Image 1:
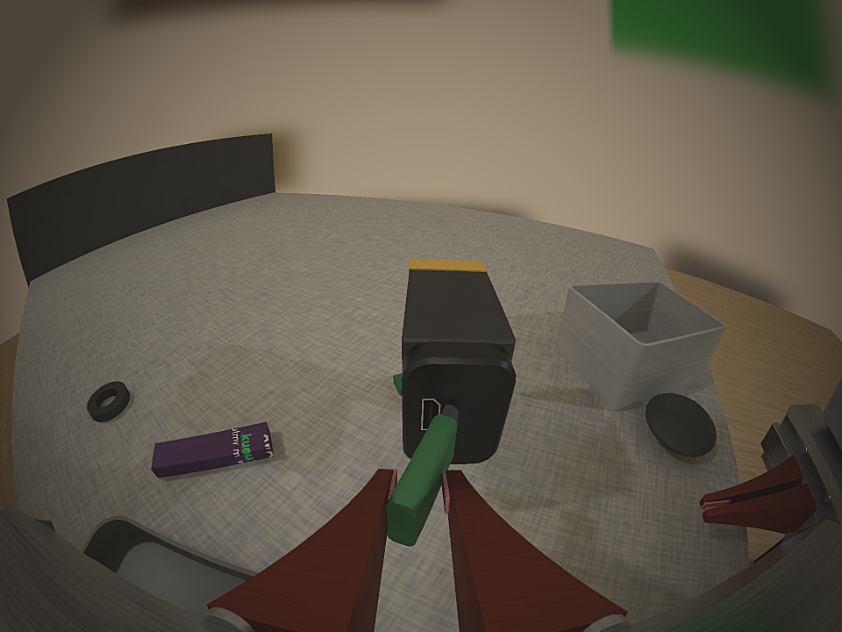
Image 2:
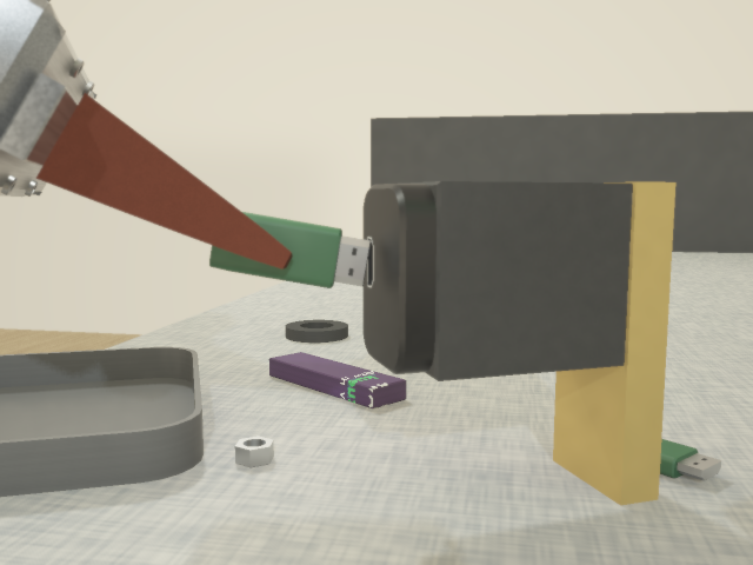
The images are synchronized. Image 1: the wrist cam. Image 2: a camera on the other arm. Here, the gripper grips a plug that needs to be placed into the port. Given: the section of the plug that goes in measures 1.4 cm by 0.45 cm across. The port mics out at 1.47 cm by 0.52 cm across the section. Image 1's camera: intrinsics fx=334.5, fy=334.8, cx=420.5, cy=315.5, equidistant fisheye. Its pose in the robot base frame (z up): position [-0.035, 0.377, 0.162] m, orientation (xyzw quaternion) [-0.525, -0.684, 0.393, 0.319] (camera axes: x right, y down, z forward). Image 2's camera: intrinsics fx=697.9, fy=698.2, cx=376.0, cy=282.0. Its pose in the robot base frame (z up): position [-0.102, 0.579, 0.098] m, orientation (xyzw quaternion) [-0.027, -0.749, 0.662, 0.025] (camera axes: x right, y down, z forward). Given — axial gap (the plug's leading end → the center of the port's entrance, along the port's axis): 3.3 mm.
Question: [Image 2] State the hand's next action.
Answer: Tilt the plug's tail end 11 deg down in the image and 18 deg towards the camera, pivoting on its leading end. Move the plug 6.9 mm away from the camera. Then guide it straight in.
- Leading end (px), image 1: (451, 421)
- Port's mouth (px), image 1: (430, 415)
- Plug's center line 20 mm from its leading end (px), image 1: (433, 459)
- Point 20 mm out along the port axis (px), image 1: (431, 461)
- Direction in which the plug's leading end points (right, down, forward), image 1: [0.33, -0.30, 0.90]
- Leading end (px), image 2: (367, 263)
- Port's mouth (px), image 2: (370, 262)
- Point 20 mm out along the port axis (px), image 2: (307, 264)
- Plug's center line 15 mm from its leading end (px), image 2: (317, 255)
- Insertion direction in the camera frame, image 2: [0.95, -0.04, 0.30]
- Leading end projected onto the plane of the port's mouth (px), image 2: (377, 263)
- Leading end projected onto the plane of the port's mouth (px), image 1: (450, 414)
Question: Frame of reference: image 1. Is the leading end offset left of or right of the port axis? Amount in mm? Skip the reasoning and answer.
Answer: 6.9 mm right
